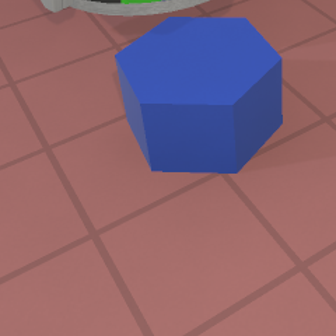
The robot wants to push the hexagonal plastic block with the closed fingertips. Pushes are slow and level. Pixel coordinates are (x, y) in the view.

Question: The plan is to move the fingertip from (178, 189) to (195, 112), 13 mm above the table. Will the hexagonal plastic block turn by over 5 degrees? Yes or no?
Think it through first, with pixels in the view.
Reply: In the view, it goes mostly up.
The center of mass is at (201, 90). Projected to the push's height, it's at (200, 84).
The push's line passes through the center of mass.
Pushing up, through the center of mass, slides it with almost no turn.
Answer: No
